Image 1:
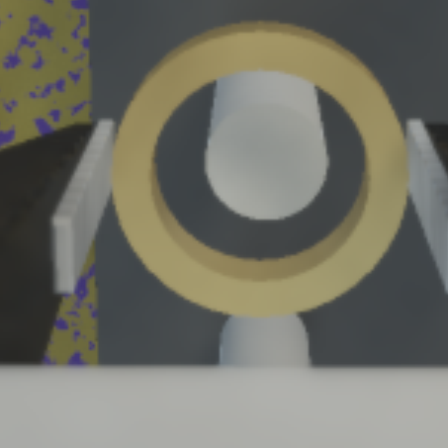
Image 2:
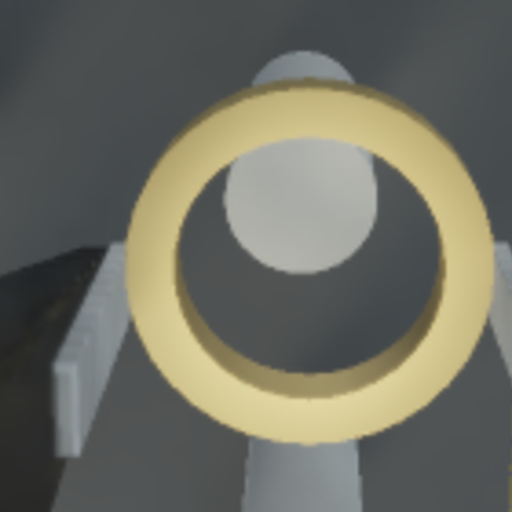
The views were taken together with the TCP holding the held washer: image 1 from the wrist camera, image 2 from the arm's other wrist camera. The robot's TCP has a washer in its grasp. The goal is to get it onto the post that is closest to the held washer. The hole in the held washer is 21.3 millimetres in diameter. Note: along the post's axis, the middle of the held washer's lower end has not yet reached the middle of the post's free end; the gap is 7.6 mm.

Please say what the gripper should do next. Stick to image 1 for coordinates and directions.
It's lined up and straight, so push it straight on.
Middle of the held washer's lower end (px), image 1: (259, 160)
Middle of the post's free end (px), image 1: (266, 162)
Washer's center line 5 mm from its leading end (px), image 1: (260, 175)
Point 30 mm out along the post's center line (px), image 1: (268, 268)
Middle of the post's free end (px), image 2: (301, 199)
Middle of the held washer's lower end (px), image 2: (309, 250)
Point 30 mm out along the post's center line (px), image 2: (298, 305)
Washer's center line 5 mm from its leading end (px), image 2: (309, 268)
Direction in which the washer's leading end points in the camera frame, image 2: [0.01, -0.21, 0.98]
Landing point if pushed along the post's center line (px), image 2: (309, 227)
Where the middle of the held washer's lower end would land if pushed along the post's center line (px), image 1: (259, 140)
